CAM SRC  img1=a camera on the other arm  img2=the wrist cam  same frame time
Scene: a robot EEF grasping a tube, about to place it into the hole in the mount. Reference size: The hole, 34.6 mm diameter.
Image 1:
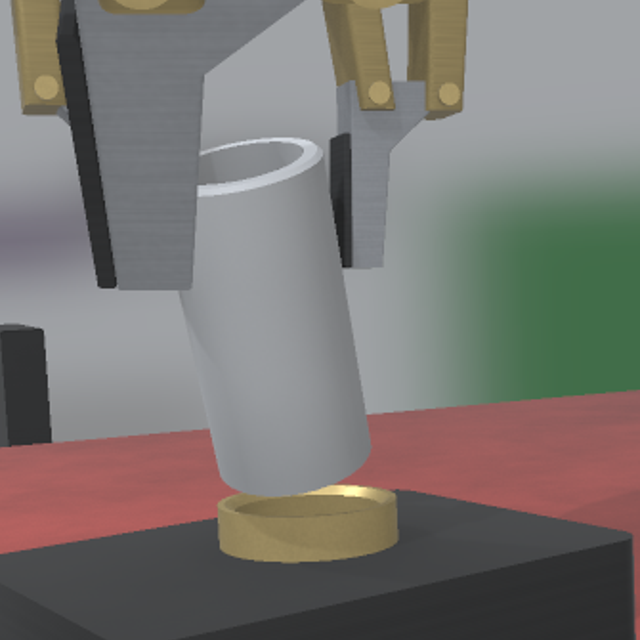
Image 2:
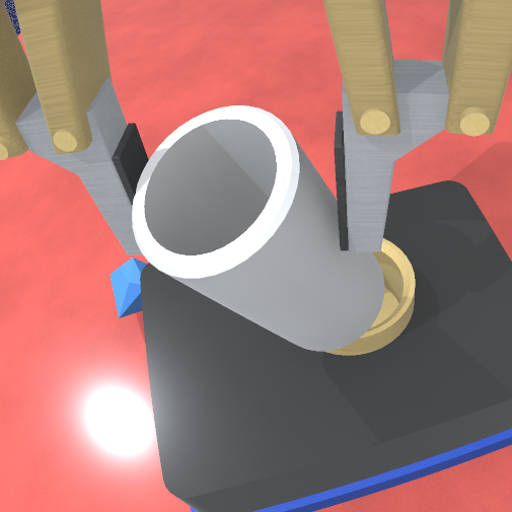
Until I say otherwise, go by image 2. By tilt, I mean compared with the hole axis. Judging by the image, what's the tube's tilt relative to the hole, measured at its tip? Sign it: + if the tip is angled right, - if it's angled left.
14°

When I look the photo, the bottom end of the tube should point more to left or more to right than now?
left

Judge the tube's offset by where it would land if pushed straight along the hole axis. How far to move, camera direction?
11.4 mm away from the camera.

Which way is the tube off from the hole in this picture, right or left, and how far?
Left, 7.3 mm

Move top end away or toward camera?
away

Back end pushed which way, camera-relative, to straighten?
Away from the camera.

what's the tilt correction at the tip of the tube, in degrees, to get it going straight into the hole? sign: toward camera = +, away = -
+16°
